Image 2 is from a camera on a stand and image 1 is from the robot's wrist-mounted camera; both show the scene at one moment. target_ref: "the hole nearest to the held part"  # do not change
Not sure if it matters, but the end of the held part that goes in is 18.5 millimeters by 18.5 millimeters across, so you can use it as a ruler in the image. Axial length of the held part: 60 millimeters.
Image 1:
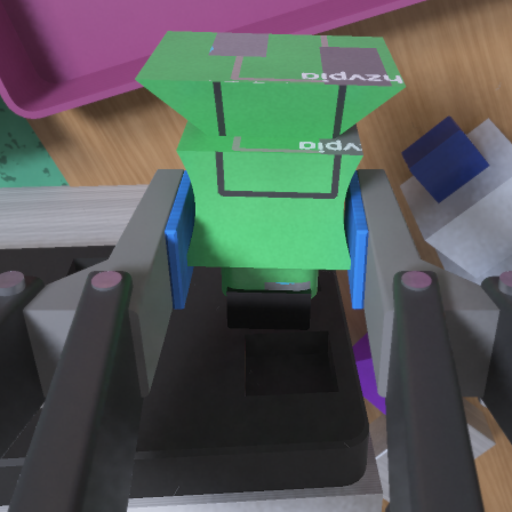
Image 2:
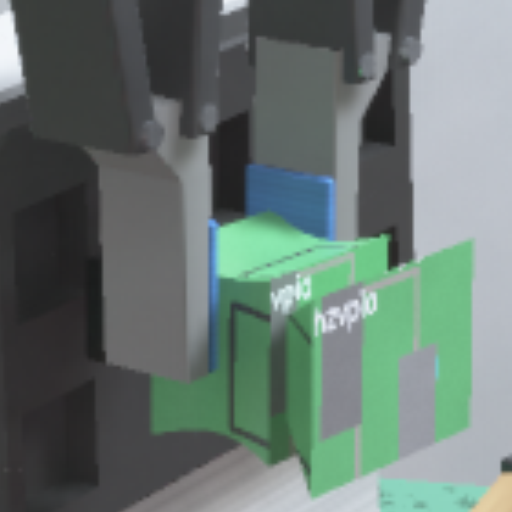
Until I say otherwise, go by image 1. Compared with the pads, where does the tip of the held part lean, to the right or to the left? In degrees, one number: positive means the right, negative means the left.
-2
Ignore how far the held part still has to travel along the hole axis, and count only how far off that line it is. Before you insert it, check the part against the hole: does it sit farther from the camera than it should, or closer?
Farther
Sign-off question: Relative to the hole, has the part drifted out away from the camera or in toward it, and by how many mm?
Out away from the camera, 6.9 mm
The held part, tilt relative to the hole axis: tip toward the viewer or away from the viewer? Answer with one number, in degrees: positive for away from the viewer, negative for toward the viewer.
0
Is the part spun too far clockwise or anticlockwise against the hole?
clockwise
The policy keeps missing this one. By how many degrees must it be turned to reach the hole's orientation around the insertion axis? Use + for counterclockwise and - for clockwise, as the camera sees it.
4°
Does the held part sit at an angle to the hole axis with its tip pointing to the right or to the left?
Left
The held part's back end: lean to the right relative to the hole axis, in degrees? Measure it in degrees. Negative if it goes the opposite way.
2
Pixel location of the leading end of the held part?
[269, 305]
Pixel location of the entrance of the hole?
[289, 361]
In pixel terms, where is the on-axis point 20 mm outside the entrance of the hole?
[289, 293]
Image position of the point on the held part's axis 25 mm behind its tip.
[271, 214]
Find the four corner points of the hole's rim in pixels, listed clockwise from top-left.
[244, 334], [328, 330], [339, 391], [244, 396]
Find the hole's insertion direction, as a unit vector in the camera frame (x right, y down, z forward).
[0.00, 0.88, 0.48]
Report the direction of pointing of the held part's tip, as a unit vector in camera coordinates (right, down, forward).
[-0.03, 0.88, 0.48]
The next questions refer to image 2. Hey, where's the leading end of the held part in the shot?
[117, 295]
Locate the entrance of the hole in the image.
[52, 253]
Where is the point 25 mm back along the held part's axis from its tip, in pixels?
[227, 323]
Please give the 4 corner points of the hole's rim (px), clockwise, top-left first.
[12, 213], [85, 181], [90, 291], [17, 326]
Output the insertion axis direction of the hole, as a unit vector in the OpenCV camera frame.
[-0.78, -0.07, 0.62]
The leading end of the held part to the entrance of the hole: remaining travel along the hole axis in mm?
11.4 mm
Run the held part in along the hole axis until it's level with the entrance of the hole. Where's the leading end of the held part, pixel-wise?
[68, 284]
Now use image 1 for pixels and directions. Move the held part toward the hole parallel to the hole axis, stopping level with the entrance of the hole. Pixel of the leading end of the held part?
[270, 342]
